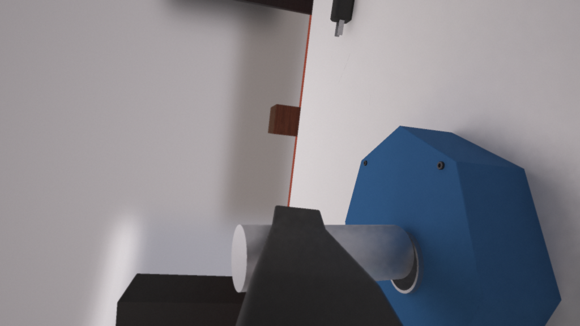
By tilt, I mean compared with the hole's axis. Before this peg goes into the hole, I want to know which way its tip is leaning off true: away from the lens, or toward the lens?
Away from the lens
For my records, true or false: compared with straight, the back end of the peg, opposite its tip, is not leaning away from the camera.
True
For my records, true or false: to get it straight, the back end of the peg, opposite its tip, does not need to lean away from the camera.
False
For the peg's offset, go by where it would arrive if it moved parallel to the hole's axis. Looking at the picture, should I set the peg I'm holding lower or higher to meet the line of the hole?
lower
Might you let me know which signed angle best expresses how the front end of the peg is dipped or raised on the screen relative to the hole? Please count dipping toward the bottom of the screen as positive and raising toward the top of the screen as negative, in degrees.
-4°
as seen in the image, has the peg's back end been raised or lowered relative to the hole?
it's been lowered.
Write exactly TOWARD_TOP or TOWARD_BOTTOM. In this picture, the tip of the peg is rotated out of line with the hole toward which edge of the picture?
TOWARD_TOP
